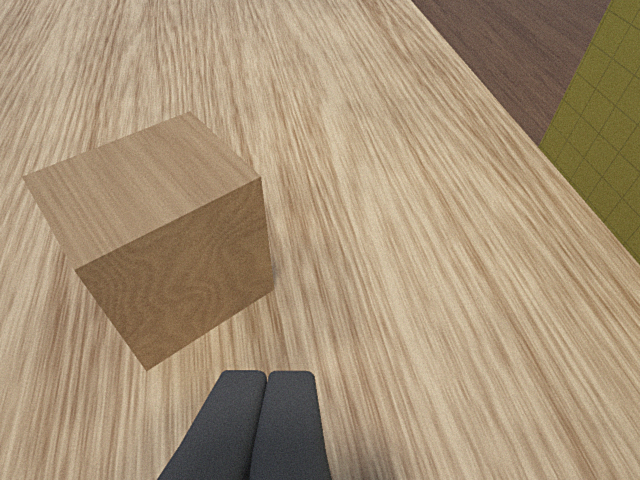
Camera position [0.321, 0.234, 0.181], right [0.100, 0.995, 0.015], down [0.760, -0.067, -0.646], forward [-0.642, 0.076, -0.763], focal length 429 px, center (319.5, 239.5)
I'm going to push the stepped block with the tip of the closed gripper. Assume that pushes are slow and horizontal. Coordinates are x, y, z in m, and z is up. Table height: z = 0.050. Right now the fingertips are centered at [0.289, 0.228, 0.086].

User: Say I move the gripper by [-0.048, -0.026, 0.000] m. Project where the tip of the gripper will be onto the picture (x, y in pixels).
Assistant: [173, 249]

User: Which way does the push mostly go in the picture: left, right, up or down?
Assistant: up

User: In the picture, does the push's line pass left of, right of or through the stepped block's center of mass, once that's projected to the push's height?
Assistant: Through it

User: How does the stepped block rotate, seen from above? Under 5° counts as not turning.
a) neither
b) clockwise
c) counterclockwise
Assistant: a
